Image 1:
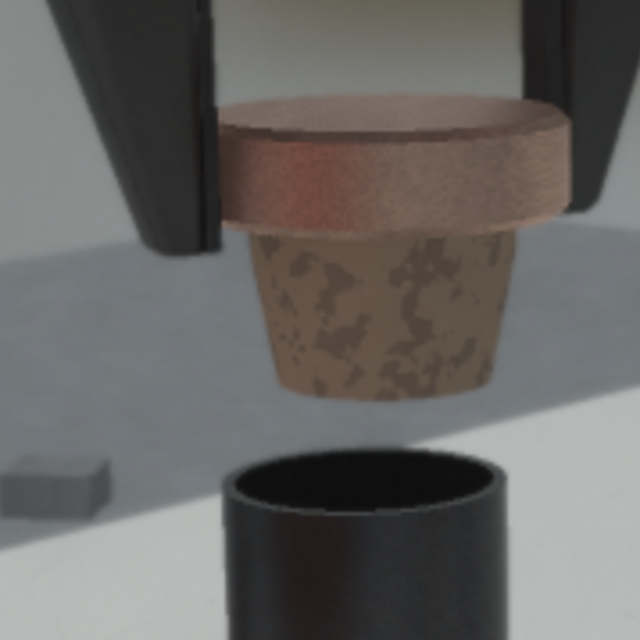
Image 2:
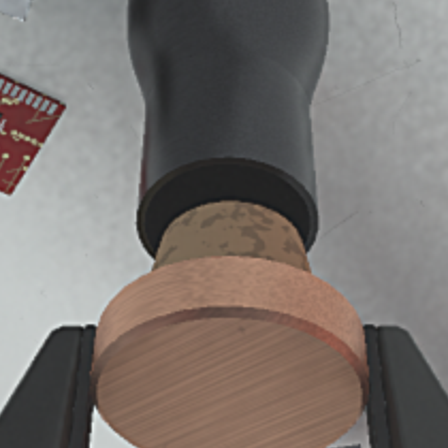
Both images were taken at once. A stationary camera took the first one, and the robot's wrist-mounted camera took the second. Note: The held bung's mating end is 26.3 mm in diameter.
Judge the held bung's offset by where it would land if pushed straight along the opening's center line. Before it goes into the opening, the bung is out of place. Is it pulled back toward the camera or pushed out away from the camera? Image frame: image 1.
Pulled back
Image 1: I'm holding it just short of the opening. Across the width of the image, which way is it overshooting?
To the right.
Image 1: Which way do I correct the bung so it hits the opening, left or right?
left
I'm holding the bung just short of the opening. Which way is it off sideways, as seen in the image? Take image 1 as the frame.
Right.
